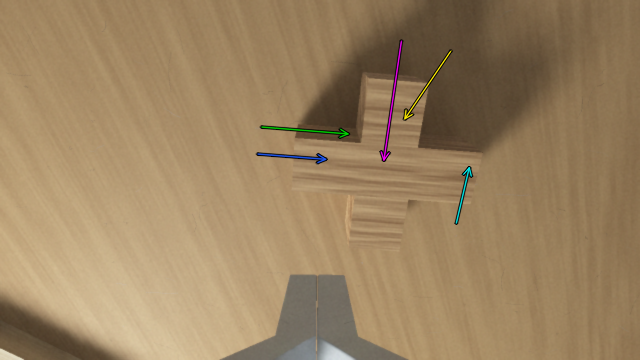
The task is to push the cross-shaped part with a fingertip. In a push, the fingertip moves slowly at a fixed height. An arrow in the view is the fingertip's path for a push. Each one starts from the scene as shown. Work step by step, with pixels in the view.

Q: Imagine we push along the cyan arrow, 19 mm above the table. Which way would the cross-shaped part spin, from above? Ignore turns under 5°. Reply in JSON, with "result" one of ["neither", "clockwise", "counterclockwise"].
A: Center of mass: (381, 162)
Path: (456, 223) to (469, 167)
Looking along the push, its line passes 45 mm right of the center of mass.
Pushing on the right turns it counterclockwise.
Answer: {"result": "counterclockwise"}

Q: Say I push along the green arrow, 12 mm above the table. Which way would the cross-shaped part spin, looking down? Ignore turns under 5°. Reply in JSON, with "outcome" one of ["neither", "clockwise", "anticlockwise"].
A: Center of mass: (381, 162)
Path: (261, 127) to (347, 133)
Looking along the push, its line passes 13 mm left of the center of mass.
Pushing on the left turns it clockwise.
Answer: {"outcome": "clockwise"}
